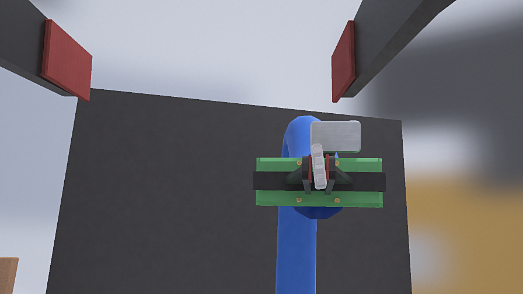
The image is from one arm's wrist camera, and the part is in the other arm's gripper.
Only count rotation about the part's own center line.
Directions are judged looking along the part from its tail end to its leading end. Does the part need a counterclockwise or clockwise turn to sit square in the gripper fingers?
counterclockwise
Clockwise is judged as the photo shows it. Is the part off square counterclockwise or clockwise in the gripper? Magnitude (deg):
counterclockwise, 7°
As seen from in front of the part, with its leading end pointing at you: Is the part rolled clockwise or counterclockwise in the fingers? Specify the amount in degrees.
counterclockwise, 7°
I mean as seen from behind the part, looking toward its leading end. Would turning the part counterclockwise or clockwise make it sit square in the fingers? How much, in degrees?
counterclockwise, 7°
